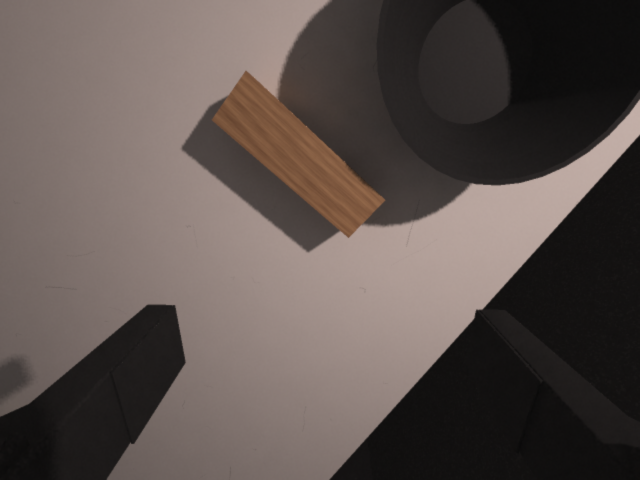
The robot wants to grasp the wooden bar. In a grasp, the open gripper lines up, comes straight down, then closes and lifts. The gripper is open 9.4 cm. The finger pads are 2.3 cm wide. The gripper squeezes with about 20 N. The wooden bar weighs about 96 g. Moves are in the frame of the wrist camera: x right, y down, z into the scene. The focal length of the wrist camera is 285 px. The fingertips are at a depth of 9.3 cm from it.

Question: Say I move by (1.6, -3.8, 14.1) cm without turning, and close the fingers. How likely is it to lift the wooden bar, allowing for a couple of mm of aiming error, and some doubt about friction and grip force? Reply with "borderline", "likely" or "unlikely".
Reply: unlikely

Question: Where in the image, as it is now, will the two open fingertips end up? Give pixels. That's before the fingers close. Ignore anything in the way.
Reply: (284, 232) and (399, 233)
